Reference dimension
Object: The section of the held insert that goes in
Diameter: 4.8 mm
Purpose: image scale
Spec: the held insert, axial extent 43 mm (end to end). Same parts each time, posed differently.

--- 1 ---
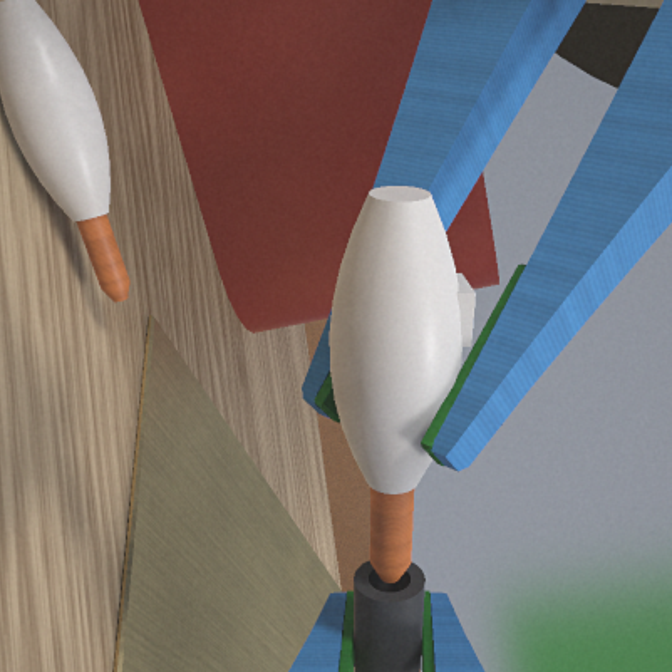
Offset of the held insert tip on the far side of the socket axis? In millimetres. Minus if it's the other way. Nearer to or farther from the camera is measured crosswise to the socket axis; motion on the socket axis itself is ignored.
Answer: -0.1
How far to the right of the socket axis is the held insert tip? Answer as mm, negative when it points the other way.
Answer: 0.1
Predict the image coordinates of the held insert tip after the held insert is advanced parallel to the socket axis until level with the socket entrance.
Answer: (390, 578)

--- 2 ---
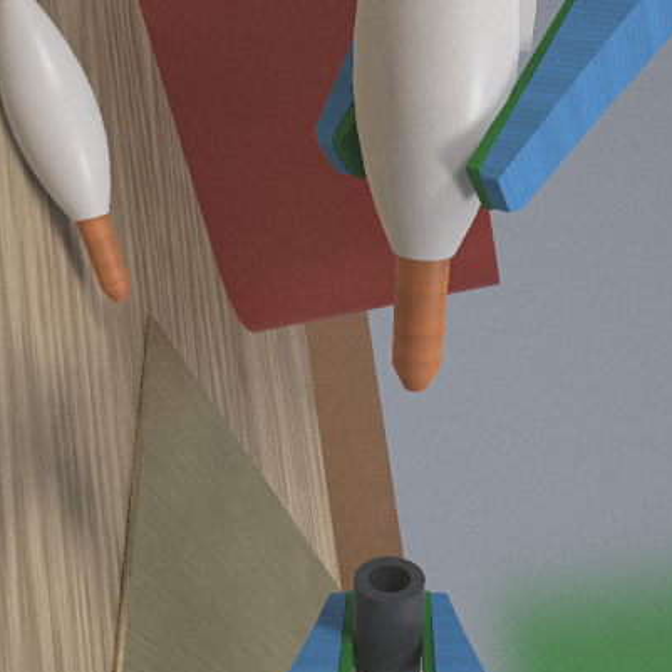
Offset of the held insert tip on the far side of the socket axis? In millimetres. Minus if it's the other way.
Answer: -2.4
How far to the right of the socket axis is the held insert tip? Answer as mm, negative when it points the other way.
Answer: 2.0
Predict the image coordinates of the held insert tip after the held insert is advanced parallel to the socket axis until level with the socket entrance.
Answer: (406, 592)

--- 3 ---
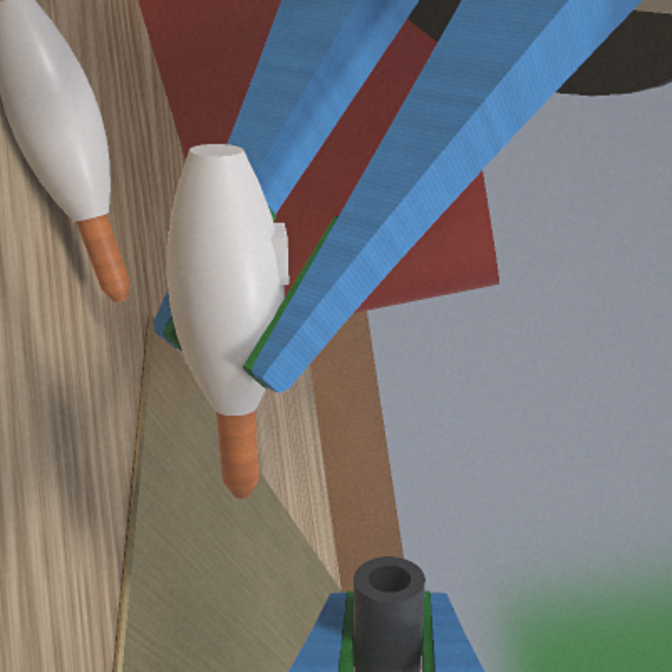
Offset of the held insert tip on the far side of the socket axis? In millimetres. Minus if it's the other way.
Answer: 18.6
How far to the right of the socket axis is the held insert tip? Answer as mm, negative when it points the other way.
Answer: -17.8
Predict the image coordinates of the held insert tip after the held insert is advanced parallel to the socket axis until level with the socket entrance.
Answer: (242, 495)

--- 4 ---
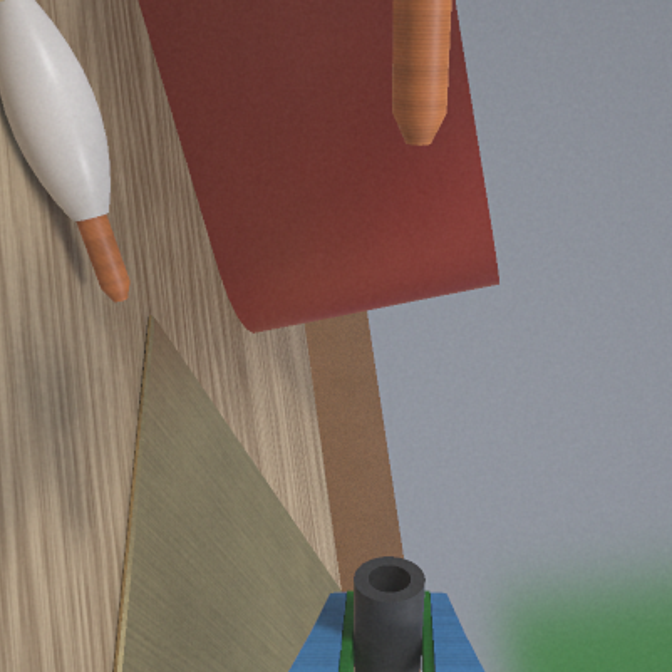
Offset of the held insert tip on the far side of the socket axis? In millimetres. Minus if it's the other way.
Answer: 2.7
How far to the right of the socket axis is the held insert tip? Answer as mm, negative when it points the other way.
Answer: 1.5
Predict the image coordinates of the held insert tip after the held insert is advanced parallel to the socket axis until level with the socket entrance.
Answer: (402, 564)

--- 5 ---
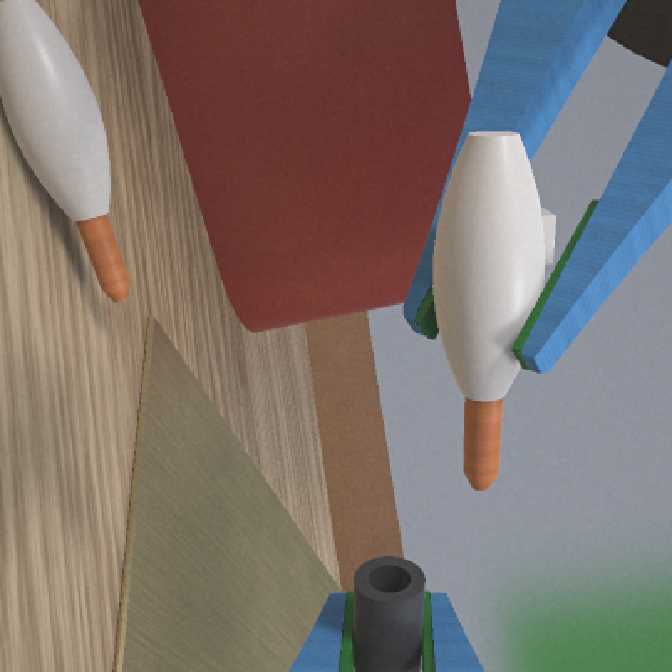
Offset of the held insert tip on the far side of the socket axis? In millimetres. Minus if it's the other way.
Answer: 17.9
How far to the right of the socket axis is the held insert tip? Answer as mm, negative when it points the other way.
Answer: 10.5
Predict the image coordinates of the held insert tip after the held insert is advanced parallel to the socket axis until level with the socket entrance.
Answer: (479, 498)

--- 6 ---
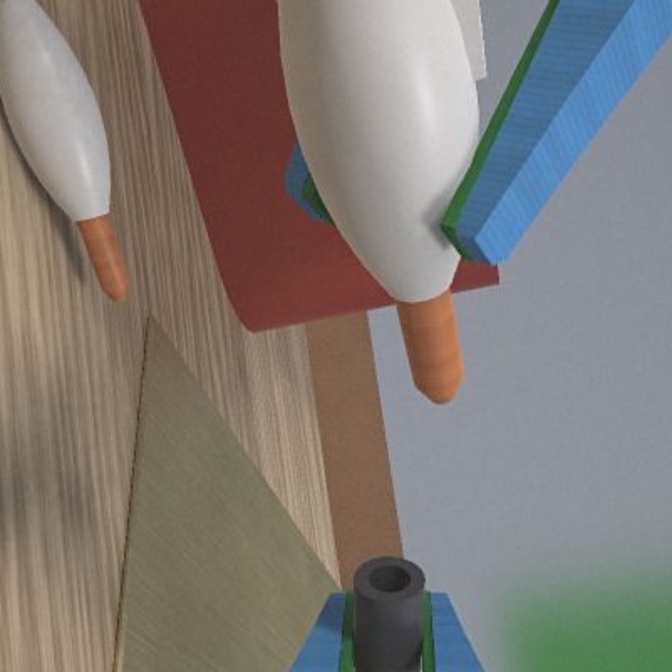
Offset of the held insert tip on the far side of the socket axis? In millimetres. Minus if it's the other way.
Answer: -4.2
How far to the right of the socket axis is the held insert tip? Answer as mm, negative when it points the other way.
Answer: 4.7
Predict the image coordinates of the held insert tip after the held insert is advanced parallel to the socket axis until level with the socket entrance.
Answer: (429, 604)

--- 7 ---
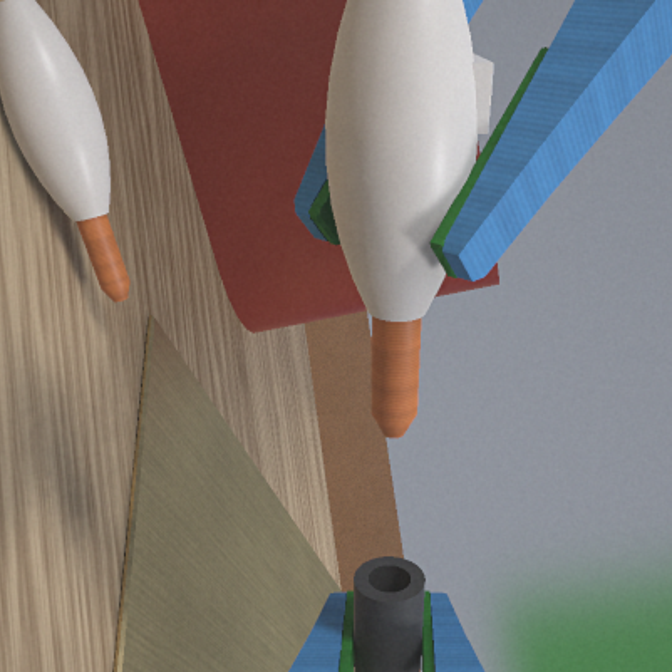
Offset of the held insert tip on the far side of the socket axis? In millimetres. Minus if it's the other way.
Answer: 0.0
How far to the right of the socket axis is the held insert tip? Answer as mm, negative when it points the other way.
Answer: 0.0
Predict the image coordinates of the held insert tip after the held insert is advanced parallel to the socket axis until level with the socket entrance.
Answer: (389, 578)

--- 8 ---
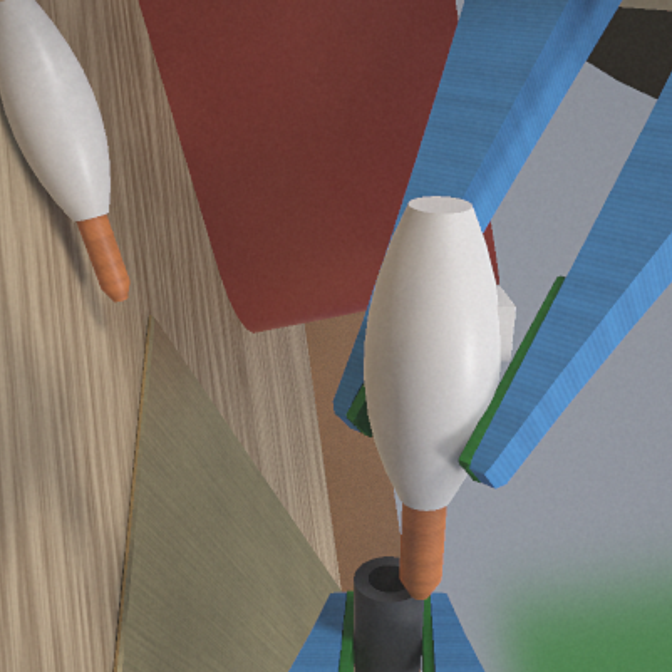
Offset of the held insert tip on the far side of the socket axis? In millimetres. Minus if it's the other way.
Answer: -2.6
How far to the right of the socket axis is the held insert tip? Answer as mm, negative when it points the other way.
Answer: 3.5
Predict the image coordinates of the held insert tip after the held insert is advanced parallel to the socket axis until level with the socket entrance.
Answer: (419, 594)
